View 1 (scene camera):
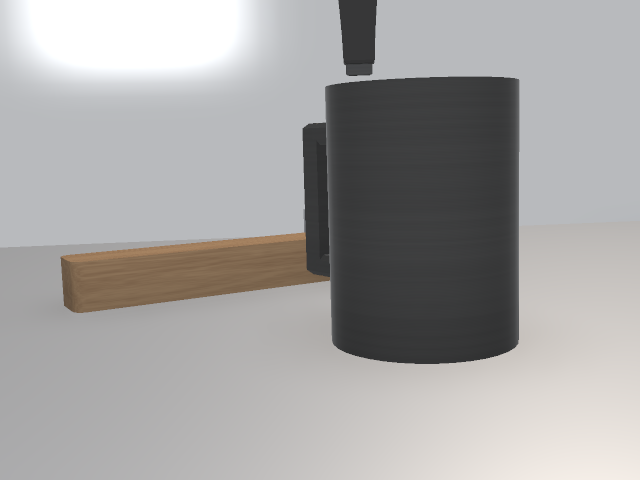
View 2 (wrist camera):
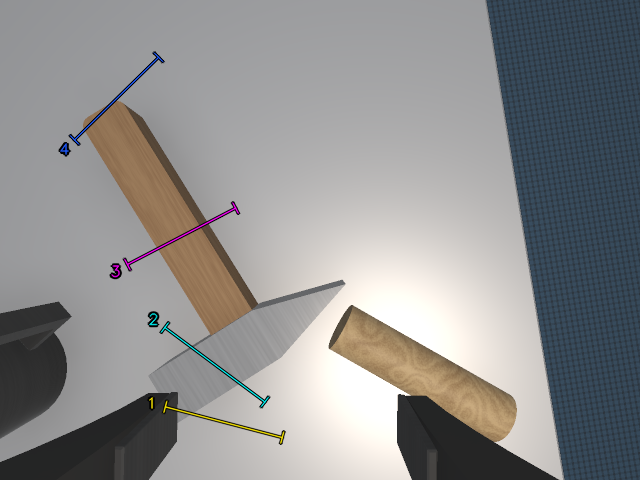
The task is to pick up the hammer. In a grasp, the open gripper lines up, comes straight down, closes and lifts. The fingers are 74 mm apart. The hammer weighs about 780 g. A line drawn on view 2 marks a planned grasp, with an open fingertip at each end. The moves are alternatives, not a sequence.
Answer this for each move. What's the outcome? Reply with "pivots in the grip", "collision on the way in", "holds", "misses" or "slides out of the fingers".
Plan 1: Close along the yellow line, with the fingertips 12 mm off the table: slides out of the fingers
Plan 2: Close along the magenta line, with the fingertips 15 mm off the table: pivots in the grip
